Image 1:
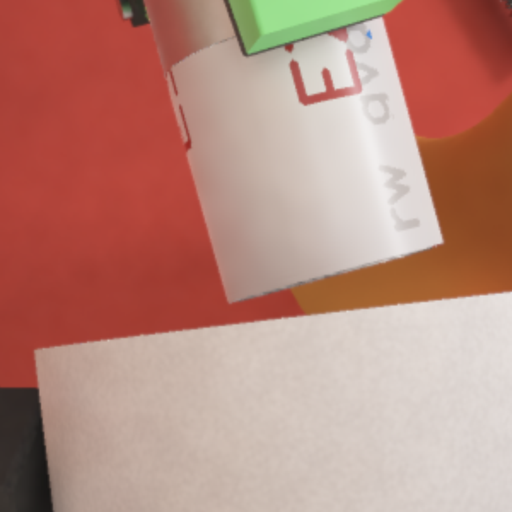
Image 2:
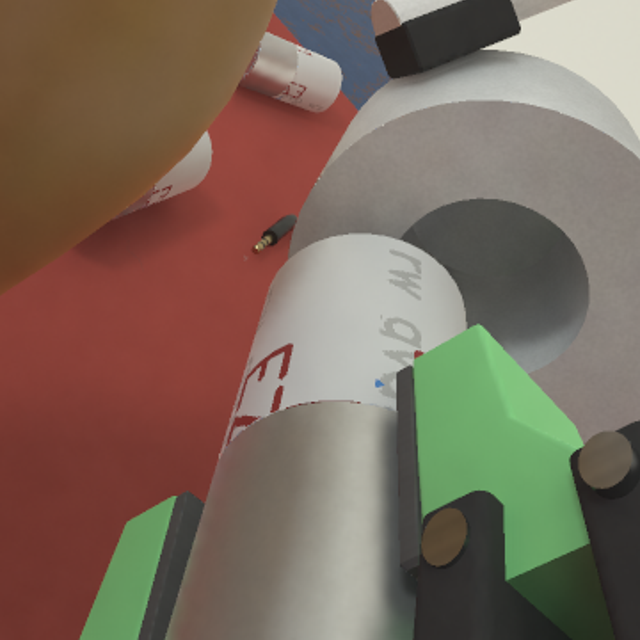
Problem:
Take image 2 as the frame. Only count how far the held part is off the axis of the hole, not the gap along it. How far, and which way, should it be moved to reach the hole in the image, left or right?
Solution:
19.1 mm right
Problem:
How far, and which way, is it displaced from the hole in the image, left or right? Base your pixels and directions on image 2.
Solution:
19.1 mm left
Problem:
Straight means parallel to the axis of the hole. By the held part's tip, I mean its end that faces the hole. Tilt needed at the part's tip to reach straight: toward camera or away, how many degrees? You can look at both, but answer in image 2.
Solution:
Away, 6.6°
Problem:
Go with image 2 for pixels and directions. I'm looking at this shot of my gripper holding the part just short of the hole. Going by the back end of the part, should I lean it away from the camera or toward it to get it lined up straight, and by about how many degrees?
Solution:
Toward the camera, 6.6°
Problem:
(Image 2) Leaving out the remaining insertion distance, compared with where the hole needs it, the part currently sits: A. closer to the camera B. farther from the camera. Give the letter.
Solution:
B
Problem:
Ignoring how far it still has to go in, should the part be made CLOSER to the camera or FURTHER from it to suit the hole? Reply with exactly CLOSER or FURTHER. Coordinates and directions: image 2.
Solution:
CLOSER
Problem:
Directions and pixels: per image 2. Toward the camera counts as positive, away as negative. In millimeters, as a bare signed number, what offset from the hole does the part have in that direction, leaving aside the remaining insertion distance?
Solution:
-5.2
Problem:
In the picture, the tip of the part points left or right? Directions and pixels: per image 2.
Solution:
left
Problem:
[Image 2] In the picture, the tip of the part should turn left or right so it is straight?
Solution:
right
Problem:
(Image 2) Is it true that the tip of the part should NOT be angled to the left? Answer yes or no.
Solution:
yes
